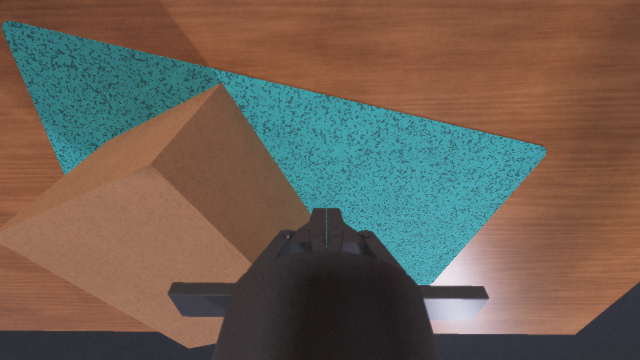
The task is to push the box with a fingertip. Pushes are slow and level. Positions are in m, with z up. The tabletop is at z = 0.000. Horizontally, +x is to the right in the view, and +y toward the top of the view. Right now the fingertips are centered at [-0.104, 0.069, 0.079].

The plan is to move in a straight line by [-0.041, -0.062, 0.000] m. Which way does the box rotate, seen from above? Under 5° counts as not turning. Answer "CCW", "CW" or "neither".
CW

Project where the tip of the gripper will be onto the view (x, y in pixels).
[269, 275]
